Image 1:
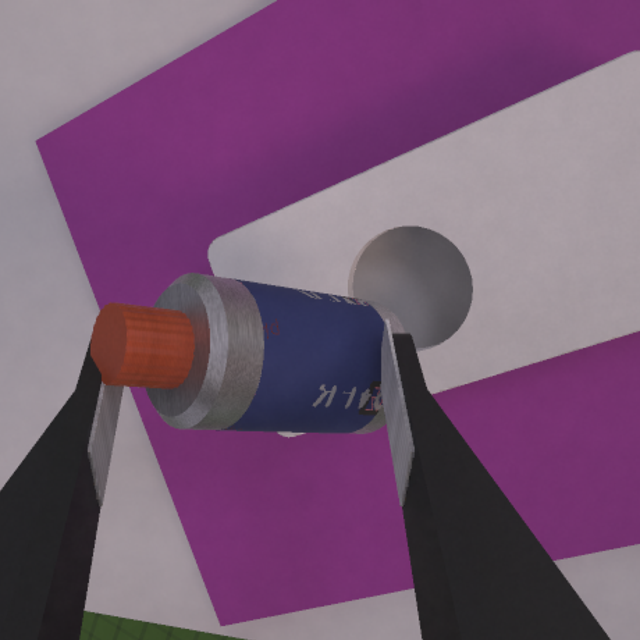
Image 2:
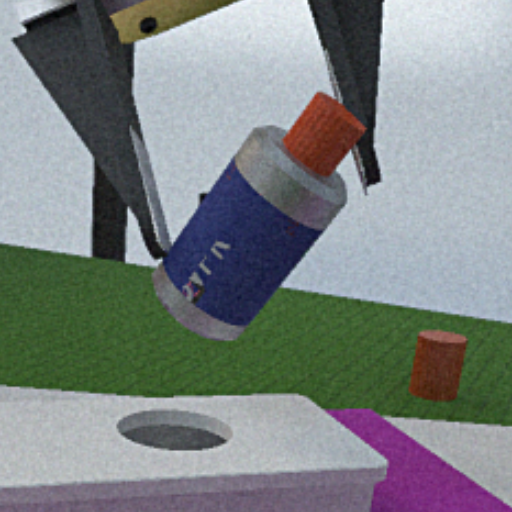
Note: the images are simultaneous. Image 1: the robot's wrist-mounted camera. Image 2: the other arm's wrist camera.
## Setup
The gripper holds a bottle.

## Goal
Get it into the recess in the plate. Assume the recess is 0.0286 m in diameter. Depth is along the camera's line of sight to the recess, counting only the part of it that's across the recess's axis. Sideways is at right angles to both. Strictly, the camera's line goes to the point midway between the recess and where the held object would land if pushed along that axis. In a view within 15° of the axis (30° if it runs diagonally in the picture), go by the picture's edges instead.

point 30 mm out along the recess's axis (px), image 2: (183, 307)
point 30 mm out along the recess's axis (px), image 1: (372, 306)
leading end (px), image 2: (193, 308)
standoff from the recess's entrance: 27.2 mm
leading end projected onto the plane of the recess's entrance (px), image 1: (401, 344)
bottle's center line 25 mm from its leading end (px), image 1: (268, 358)
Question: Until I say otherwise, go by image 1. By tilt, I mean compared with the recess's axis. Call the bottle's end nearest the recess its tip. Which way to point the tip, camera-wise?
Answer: Away from the camera.
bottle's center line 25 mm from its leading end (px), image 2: (253, 228)
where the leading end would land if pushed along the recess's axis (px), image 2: (185, 412)
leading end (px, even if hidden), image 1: (368, 367)
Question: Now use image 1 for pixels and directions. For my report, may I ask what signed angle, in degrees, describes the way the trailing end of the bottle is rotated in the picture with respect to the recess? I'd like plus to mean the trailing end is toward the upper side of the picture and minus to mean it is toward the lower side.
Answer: +26°
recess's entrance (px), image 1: (408, 289)
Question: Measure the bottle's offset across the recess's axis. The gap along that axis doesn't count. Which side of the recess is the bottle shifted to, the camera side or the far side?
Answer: The far side, 8.1 mm.
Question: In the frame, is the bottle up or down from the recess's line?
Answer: It's down from the line in the frame.
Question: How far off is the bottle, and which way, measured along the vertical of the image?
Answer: 9.9 mm toward the bottom
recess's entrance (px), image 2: (174, 429)
